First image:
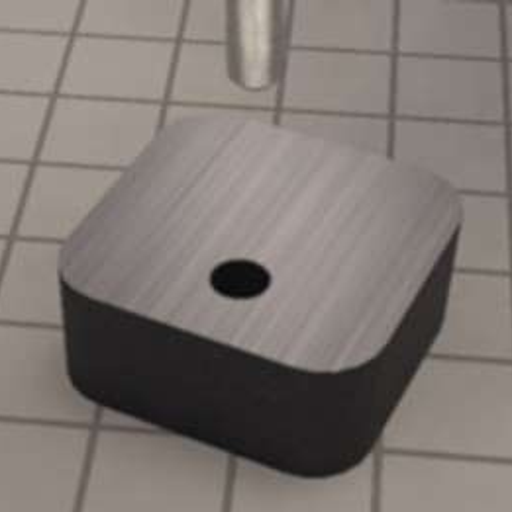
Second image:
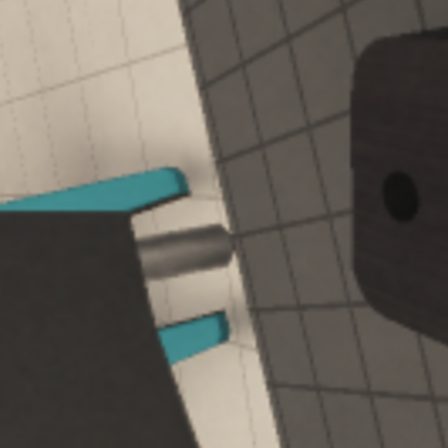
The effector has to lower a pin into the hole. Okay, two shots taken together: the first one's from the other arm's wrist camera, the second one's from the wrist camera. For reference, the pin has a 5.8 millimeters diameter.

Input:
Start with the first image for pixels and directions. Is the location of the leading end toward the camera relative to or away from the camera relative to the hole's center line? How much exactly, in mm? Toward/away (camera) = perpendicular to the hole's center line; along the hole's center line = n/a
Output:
Toward, 0.4 mm
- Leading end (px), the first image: [255, 80]
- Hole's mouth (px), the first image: [240, 279]
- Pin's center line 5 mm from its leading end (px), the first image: [255, 35]
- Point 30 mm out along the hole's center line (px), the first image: [248, 47]
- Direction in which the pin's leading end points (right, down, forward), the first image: [0.05, 0.67, 0.74]
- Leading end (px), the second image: [227, 244]
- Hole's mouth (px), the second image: [400, 197]
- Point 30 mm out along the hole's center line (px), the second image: [203, 242]
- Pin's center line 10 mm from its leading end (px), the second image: [156, 257]
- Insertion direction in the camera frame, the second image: [0.93, -0.22, 0.28]
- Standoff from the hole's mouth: 26.5 mm
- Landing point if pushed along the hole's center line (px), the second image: [399, 204]
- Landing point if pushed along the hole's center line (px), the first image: [247, 282]
